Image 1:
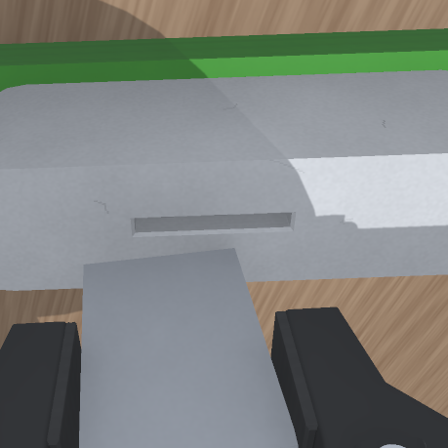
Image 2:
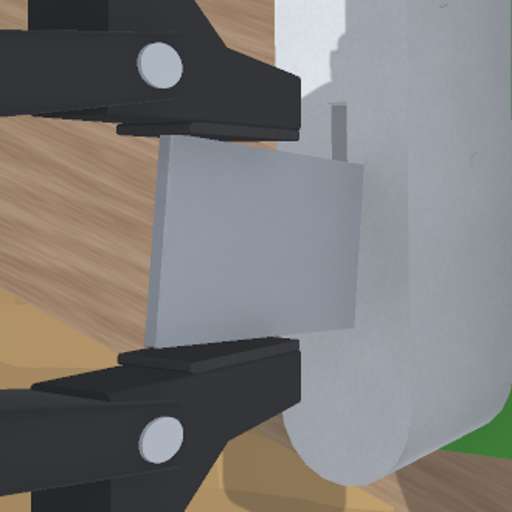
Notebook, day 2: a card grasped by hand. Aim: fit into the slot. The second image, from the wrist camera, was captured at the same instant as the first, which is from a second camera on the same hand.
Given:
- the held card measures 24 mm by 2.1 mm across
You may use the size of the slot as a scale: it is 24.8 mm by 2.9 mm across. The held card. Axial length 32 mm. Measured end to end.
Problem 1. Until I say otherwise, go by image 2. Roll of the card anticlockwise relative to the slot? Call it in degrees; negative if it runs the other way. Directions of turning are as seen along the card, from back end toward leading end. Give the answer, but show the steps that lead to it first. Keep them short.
Across its leading end, its midline runs from (349, 327) to (359, 164)
Matched to the slot, that would run from (349, 327) to (359, 164)
So it's rolled about 0°
Final answer: 0

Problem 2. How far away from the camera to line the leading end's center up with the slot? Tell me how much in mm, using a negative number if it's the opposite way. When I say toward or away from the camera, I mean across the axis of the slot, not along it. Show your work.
Image 2: leading end at (354, 245), slot at (337, 187)
Image 1: leading end at (160, 260), slot at (213, 224)
Let g be the gap along the axis, d the offset away from image 2's camera, and s the offset downward in image 2
s ≈ 8.9 mm
In image 2 it looks -2.1 mm out along the axis: 0.67 g + 0.74 d - 0.04 s = -2.1
In image 1 it looks 4.5 mm out along the axis: 0.65 g - 0.76 d - 0.03 s = 4.5
Solving: g = 2.2 mm, d = -4.4 mm
Final answer: 4.4

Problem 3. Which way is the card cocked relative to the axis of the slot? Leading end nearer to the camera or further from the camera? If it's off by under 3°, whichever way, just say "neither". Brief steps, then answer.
Leading end at (354, 245)
30 mm back along its center line: (173, 240)
If it were straight, that would be at (171, 267)
The difference has a component of 2.4 px nearer to the camera
At about 6.33 px/mm, that's 2.4 / 6.33 = 0.4 mm
Its back end leans asin(0.4 / 30) = 1° that way, so its leading end points further from the camera
Final answer: neither
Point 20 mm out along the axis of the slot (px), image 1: (227, 328)
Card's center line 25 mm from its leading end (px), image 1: (182, 407)
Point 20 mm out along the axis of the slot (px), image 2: (227, 189)
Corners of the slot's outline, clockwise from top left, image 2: (328, 105), (344, 105), (346, 268), (330, 268)
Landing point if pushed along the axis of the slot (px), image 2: (364, 244)
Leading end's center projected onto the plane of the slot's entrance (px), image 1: (160, 250)
